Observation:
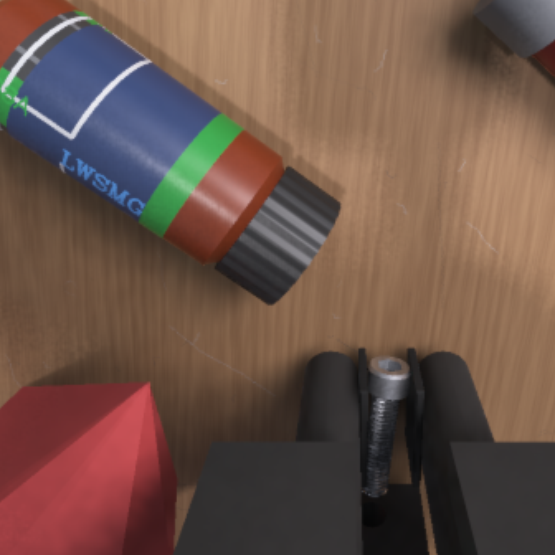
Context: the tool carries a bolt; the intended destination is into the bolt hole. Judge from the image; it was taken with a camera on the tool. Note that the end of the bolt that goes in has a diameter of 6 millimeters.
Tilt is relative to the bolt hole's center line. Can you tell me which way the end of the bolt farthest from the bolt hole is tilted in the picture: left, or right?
Right

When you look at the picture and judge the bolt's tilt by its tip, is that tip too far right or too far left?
The tip is too far left.

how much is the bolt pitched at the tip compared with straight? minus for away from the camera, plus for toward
+6.5°

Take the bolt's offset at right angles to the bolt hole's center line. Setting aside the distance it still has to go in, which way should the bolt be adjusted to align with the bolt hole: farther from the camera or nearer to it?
Nearer

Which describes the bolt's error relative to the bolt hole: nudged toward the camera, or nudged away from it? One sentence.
It's nudged away from the camera.

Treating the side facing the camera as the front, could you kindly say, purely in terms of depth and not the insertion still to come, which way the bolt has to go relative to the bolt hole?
Toward the front
